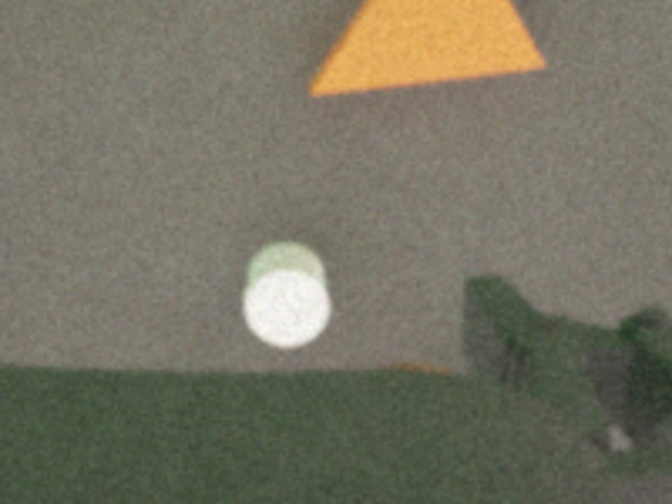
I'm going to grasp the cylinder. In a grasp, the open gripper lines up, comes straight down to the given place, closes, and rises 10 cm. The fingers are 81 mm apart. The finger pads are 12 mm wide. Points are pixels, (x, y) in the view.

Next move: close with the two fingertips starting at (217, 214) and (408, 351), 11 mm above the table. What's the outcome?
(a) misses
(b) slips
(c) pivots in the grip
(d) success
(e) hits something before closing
d
